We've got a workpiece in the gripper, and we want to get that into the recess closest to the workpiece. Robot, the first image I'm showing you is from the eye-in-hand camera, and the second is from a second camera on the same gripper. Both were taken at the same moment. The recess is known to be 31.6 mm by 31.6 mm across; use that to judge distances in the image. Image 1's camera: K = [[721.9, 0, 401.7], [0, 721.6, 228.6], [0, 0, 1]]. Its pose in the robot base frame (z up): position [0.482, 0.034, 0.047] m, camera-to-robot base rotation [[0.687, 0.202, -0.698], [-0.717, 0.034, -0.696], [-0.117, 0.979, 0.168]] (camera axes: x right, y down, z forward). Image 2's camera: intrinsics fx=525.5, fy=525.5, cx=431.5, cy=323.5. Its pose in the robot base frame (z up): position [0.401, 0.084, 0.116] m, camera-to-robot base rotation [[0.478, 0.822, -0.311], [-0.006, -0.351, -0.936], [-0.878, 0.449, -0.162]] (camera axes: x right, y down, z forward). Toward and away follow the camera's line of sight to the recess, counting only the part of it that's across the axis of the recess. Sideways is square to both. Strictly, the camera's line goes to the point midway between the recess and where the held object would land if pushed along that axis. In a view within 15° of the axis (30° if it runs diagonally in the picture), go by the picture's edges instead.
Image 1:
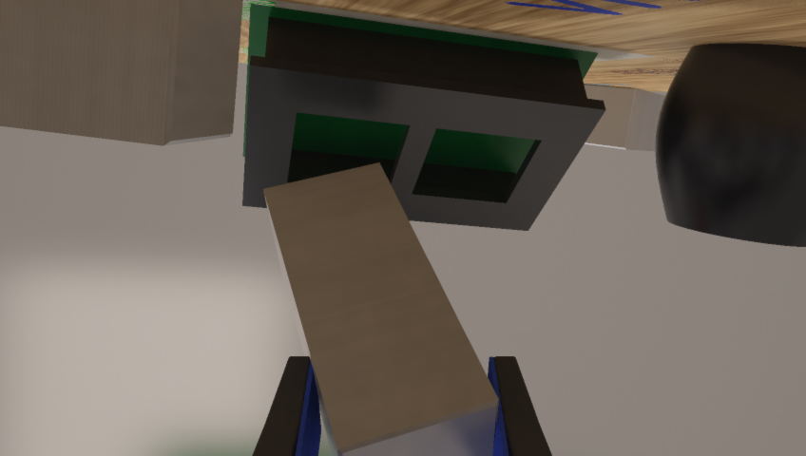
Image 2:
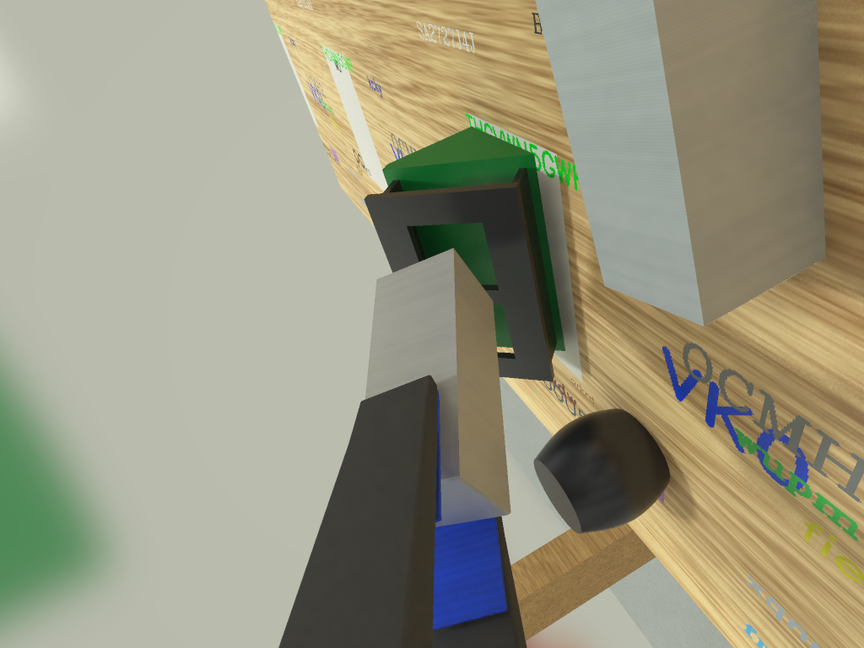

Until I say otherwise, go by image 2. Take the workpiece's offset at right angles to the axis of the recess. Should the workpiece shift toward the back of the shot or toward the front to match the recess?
Toward the back
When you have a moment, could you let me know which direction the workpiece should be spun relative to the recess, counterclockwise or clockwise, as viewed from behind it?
Clockwise
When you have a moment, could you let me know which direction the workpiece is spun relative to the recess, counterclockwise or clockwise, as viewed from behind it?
Counterclockwise
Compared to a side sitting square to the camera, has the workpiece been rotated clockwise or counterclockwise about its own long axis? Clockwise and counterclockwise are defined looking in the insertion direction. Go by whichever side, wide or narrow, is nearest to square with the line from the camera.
counterclockwise
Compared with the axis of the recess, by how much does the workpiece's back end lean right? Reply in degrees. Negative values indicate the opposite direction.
21
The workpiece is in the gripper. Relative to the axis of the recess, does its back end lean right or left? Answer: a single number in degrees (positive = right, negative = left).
21
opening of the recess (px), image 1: x=345, y=155
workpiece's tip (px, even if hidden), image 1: x=328, y=218
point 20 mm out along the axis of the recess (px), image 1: x=345, y=211
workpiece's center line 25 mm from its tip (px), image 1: x=352, y=282
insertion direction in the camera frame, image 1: [-0.04, -0.83, 0.55]
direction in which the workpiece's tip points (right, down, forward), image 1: [-0.31, -0.63, 0.71]
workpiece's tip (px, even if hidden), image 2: x=436, y=288
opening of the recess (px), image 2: x=453, y=258
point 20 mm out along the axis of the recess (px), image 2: x=435, y=290
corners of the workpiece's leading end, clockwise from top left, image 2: x=379, y=278, x=452, y=248, x=490, y=298, x=422, y=322
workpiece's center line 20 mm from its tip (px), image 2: x=436, y=334
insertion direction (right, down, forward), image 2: [0.35, -0.67, 0.66]
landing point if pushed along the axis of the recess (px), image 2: x=459, y=247
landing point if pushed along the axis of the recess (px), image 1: x=329, y=144
